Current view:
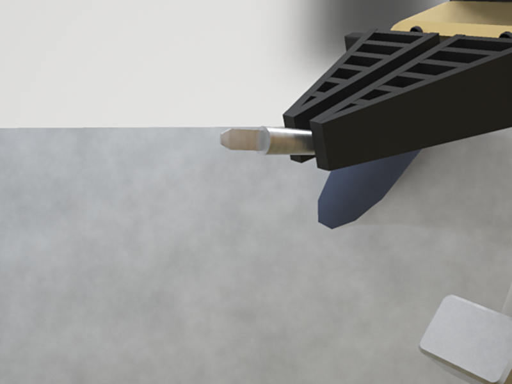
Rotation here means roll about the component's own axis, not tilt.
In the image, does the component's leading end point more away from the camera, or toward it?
toward
